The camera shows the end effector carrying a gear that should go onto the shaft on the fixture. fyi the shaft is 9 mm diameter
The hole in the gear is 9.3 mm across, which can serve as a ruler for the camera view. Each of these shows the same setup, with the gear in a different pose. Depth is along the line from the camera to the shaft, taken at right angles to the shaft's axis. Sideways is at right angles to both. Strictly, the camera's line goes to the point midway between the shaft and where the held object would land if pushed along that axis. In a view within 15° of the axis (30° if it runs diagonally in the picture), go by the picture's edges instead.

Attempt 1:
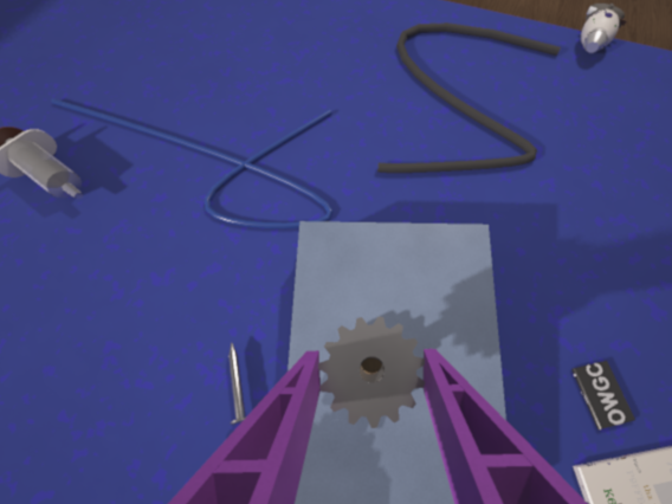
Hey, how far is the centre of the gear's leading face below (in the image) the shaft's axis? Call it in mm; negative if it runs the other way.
3.6

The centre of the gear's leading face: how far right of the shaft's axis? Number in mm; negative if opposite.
0.1

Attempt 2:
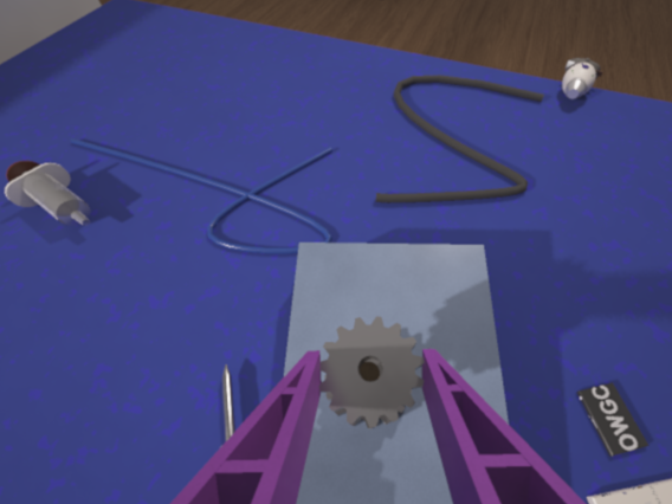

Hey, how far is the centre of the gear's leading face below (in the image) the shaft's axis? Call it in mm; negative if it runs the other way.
-0.3

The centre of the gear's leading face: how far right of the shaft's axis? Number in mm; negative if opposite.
1.4

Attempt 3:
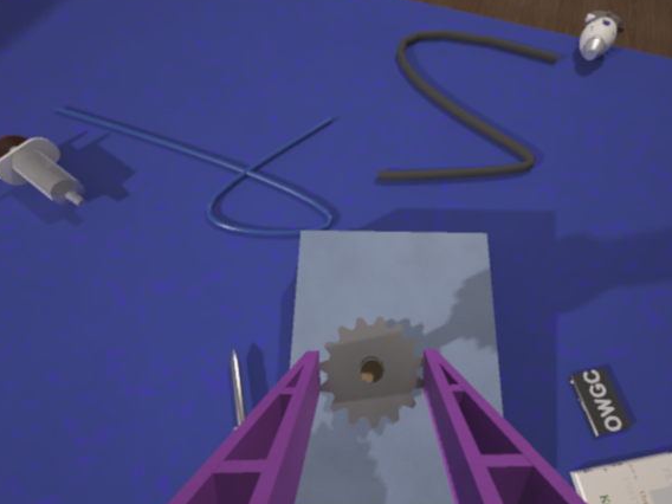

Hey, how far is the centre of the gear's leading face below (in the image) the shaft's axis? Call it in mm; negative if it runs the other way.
0.0

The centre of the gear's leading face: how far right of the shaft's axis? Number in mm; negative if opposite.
0.0

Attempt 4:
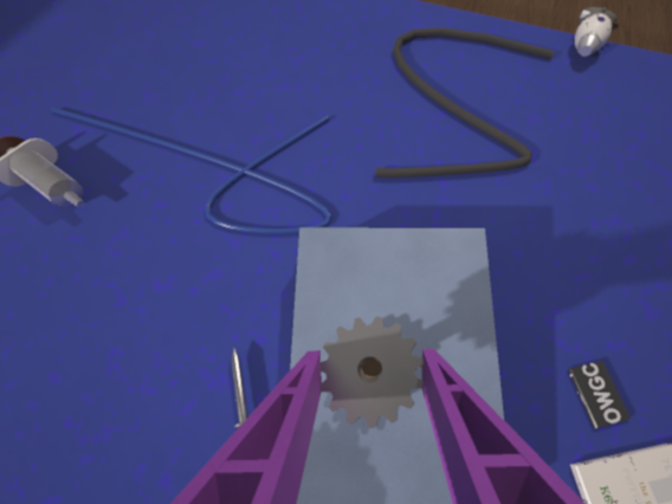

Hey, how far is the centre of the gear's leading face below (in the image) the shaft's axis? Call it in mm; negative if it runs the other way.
2.3

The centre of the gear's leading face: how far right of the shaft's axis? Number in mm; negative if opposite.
0.2

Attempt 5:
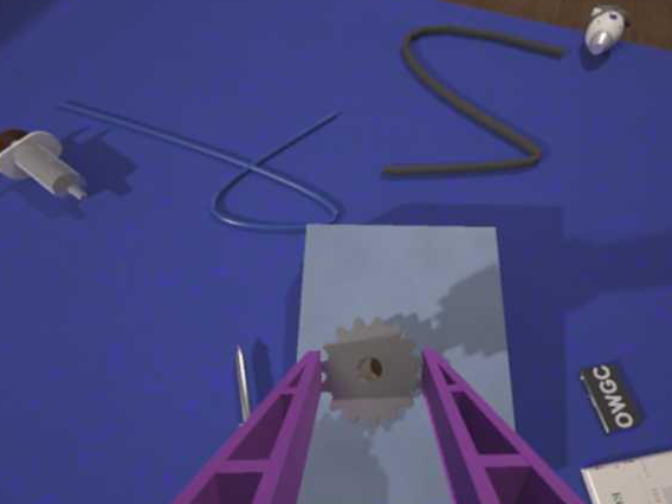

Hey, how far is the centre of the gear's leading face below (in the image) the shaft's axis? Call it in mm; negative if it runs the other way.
2.0

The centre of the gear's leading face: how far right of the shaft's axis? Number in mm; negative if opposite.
-3.5

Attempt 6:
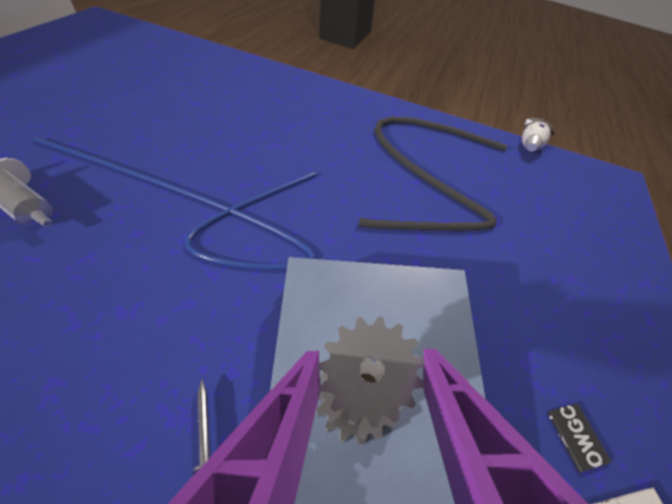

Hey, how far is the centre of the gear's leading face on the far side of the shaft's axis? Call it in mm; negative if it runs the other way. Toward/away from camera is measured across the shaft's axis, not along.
4.4

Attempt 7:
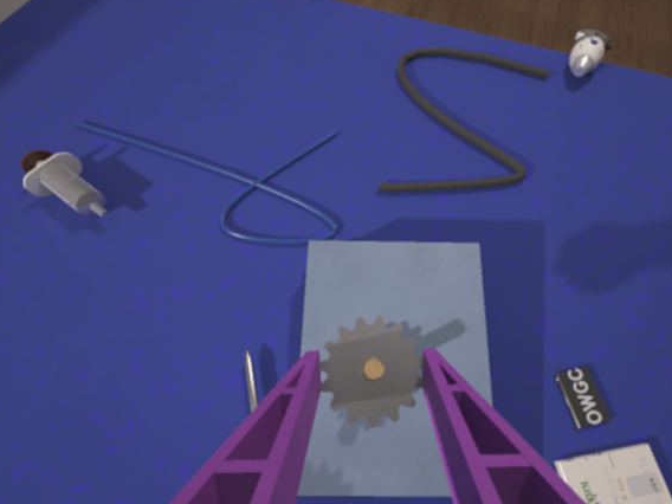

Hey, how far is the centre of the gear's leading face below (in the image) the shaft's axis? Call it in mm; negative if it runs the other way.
1.7

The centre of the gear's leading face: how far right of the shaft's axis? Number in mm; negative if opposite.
-1.3

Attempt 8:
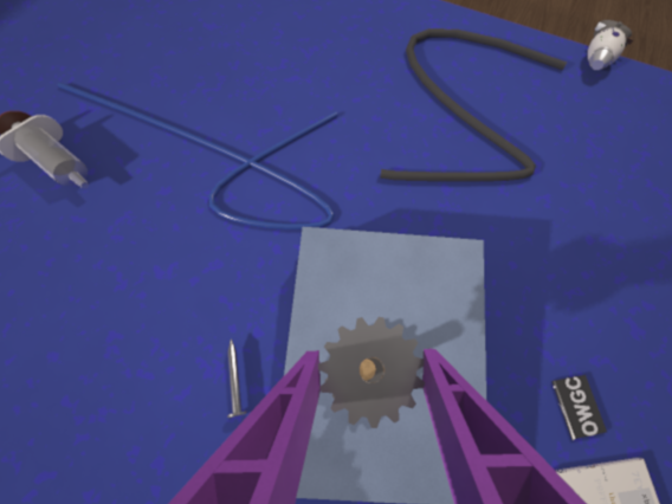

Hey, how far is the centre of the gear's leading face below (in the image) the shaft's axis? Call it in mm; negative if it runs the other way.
0.0

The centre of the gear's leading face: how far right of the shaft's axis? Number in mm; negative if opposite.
2.2
